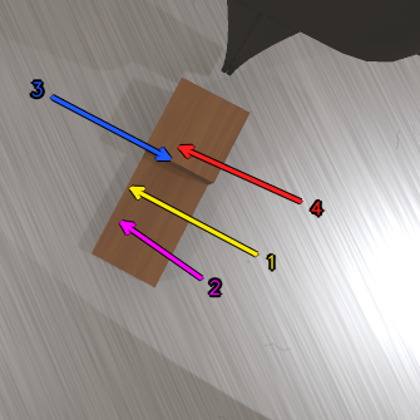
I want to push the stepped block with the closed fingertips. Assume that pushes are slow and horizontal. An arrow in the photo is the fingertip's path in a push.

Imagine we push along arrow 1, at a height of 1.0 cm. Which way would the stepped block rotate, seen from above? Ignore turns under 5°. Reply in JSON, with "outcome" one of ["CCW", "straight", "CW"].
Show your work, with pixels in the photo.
The push goes from (255, 254) to (132, 188).
In the photo, it goes mostly left.
The center of mass is at (177, 165).
The push's line passes below the center of mass.
Pushing left, below the center of mass, turns it clockwise.
Answer: {"outcome": "CW"}
